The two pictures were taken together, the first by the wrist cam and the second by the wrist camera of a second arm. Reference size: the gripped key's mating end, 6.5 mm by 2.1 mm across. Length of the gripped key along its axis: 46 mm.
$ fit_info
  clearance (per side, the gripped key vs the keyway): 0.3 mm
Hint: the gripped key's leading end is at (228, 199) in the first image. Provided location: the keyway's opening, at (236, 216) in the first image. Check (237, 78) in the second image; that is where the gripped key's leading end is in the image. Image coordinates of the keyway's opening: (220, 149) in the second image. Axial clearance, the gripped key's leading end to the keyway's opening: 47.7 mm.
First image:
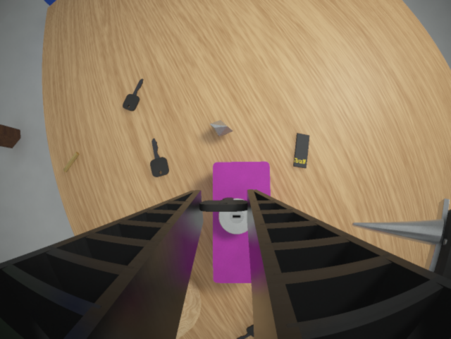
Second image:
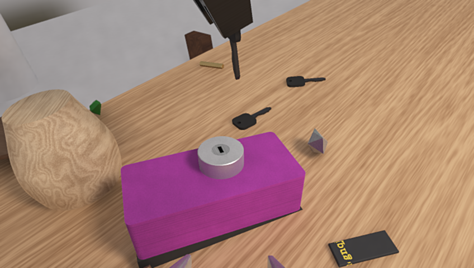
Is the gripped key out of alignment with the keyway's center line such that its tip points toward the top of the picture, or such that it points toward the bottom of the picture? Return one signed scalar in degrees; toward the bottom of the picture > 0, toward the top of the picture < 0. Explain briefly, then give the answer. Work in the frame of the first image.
Tip at (228, 199)
30 mm back along its center line: (225, 204)
If it were straight, that would be at (225, 198)
The difference has a component of 5.8 px toward the bottom of the picture
At about 2.02 px/mm, that's 5.8 / 2.02 = 2.9 mm
Its rear end leans asin(2.9 / 30) = 6° that way, so its tip points toward the top of the picture
So: -6
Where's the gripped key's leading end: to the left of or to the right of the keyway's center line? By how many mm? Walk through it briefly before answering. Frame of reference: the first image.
Tip at (228, 199), keyway at (236, 216)
Gap along the axis ≈ 47.7 mm
Pushed straight in, it lands at (231, 199)
Its miss has a component of 5.6 px to the left
Scale that way ≈ 1.16 px/mm
Offset = 5.6 / 1.16 = 4.8 mm
So: left, 4.8 mm
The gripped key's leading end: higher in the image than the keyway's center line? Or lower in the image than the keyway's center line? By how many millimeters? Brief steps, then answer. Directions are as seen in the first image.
Tip at (228, 199), keyway at (236, 216)
Gap along the axis ≈ 47.7 mm
Pushed straight in, it lands at (231, 199)
Its miss has a component of 16.7 px toward the top of the picture
Scale that way ≈ 1.15 px/mm
Offset = 16.7 / 1.15 = 14.5 mm
So: higher, 14.5 mm
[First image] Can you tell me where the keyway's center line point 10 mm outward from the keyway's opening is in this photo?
(236, 217)
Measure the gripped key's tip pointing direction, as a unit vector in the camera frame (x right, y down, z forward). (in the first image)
[0.06, 0.09, 0.99]
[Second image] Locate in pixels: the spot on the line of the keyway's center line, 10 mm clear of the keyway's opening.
(219, 137)
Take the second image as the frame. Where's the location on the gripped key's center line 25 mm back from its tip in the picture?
(232, 38)
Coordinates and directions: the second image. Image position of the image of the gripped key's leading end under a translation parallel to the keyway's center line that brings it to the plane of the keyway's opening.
(238, 140)
